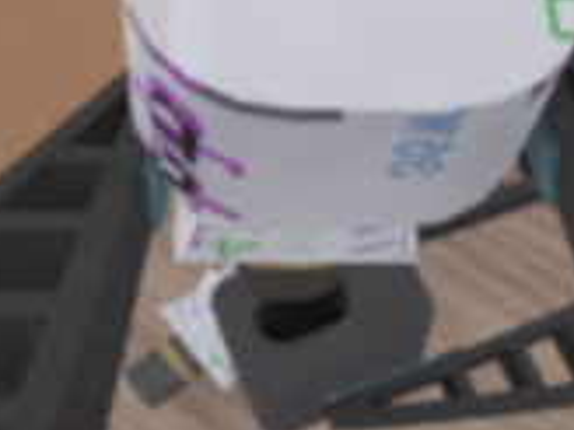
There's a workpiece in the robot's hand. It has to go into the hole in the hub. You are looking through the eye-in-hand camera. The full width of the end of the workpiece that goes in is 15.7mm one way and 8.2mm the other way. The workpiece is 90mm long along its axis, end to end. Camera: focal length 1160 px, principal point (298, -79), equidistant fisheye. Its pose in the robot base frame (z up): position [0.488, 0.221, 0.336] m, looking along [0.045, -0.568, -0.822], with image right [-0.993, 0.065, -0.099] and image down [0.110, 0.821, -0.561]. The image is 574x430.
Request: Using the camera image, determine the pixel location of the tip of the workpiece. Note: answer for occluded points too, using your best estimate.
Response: (284, 278)
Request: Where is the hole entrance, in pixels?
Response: (302, 308)
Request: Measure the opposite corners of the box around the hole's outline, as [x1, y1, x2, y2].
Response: [253, 273, 351, 344]
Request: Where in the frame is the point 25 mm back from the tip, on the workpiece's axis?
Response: (297, 213)
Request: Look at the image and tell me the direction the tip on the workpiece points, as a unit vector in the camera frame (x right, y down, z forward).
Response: [-0.08, 0.62, 0.78]
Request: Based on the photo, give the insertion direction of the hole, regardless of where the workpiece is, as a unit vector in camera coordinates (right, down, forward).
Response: [0.03, 0.58, 0.81]
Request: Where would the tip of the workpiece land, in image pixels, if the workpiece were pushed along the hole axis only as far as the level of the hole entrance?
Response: (291, 322)
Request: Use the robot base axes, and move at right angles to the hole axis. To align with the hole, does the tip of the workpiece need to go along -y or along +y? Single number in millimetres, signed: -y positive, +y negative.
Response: 2.5
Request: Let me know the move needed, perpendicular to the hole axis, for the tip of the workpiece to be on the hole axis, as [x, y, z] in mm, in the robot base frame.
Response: [-2.1, -2.5, -0.2]
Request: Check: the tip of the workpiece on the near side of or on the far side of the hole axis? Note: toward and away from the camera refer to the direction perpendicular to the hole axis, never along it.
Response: near side
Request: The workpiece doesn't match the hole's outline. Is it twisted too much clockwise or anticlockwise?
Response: clockwise
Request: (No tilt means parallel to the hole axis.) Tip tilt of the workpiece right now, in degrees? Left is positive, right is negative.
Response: +7°
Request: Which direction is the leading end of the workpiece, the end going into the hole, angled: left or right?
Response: left
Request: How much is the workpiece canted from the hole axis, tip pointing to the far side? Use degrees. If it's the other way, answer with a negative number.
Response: -2
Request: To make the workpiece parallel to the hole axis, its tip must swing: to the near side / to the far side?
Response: far side
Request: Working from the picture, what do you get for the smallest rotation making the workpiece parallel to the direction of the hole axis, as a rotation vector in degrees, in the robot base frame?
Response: [-2, 7, 0]
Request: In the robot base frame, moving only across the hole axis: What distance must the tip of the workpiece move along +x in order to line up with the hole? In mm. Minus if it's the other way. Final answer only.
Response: -2.1
